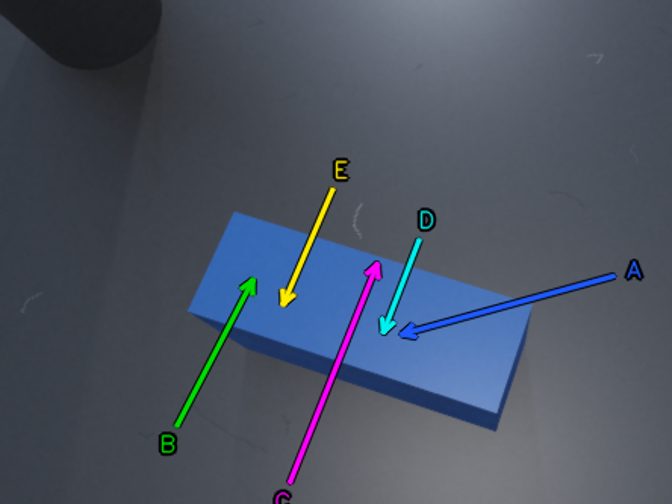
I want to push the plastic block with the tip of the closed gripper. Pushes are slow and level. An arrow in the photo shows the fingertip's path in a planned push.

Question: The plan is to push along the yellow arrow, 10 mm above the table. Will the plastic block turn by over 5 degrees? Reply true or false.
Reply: true
